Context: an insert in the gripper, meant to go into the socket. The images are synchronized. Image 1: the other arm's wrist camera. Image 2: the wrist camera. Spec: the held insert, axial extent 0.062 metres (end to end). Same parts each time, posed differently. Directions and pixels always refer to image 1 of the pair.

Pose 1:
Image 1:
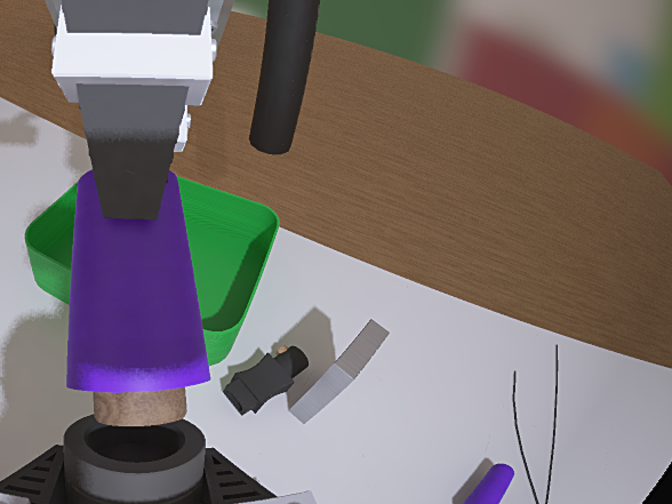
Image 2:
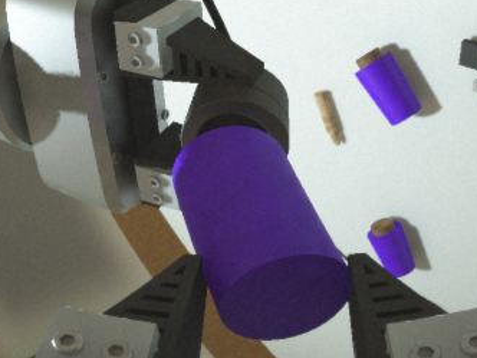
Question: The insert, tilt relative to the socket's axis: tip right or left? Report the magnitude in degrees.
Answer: Right, 5°

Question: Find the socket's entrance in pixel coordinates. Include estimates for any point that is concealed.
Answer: x=134, y=437

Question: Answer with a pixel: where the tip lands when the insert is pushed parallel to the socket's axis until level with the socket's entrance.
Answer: x=140, y=441

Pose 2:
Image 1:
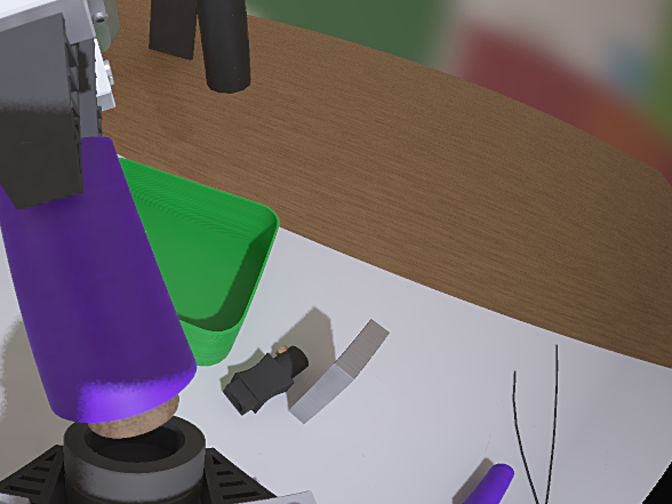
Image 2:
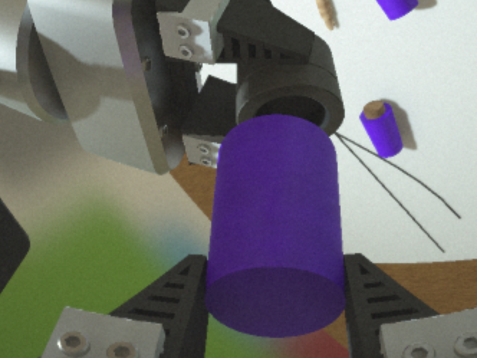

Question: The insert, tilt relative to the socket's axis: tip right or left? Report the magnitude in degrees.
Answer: Right, 19°

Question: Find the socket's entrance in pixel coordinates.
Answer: x=134, y=437

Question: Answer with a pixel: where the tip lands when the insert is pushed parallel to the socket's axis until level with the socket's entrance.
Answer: x=133, y=446

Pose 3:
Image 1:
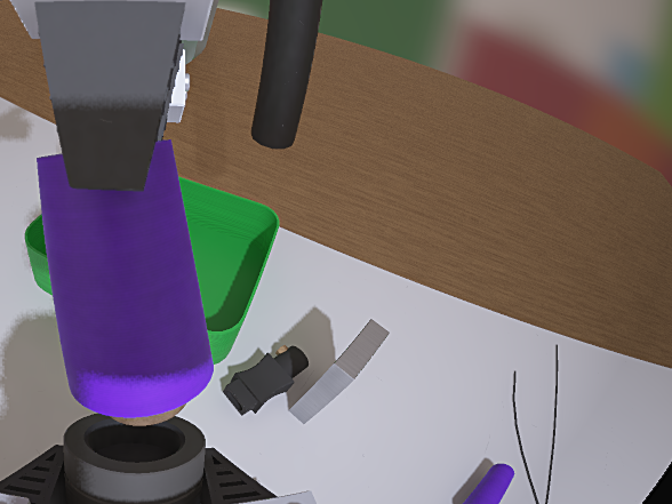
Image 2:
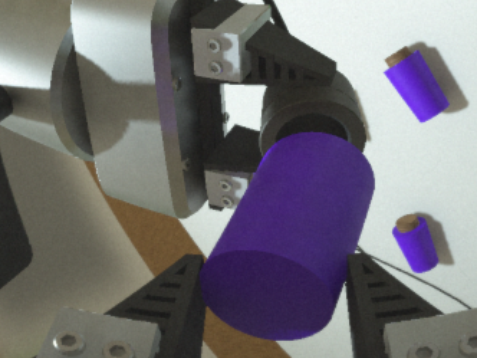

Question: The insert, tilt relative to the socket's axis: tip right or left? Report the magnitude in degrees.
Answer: Right, 9°

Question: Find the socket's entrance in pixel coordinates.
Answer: x=134, y=437

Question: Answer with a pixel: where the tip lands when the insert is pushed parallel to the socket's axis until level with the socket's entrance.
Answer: x=144, y=433

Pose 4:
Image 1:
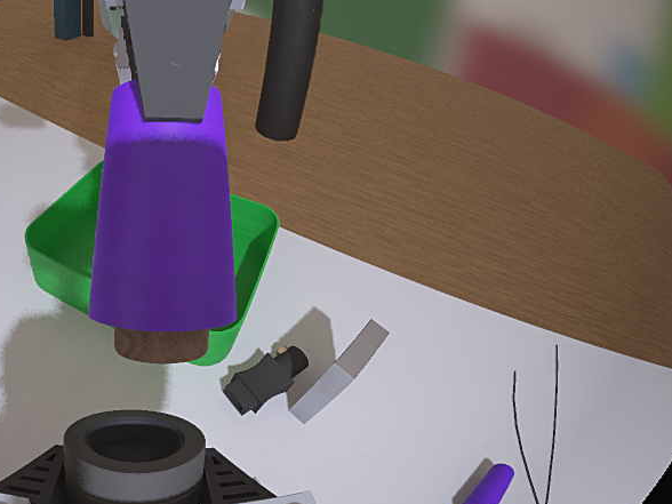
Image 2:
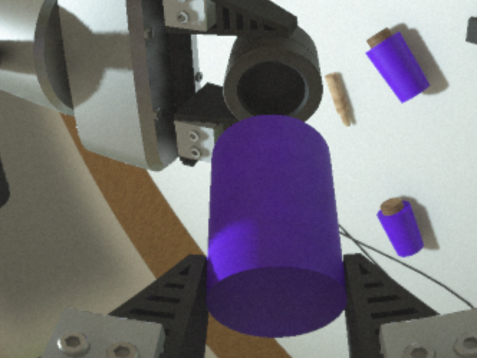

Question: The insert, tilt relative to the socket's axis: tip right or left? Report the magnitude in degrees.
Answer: 0°

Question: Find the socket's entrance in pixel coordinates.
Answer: x=134, y=437

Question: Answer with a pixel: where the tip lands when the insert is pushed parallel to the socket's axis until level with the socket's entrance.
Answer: x=158, y=438

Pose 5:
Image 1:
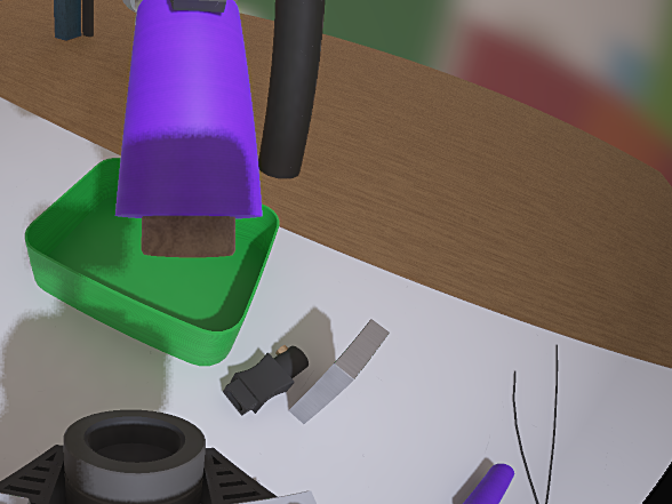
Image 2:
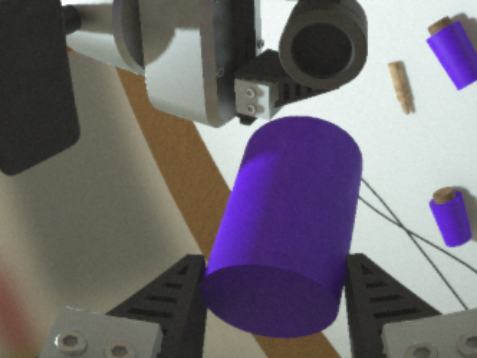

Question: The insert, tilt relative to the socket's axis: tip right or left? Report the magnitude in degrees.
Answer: 0°

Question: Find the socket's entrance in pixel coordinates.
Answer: x=134, y=437

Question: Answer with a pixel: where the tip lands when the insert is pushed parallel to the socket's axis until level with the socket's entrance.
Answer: x=181, y=438

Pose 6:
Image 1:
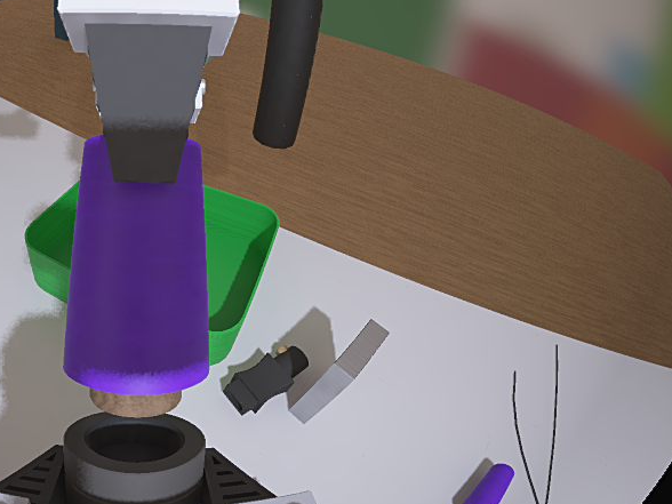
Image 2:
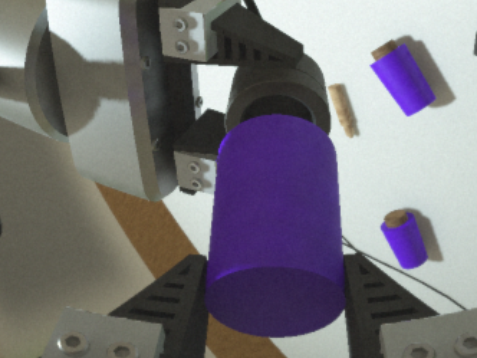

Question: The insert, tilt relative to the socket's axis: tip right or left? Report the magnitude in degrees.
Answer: 0°

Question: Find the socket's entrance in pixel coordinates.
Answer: x=134, y=437

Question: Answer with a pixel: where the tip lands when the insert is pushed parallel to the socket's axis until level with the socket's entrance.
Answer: x=134, y=437
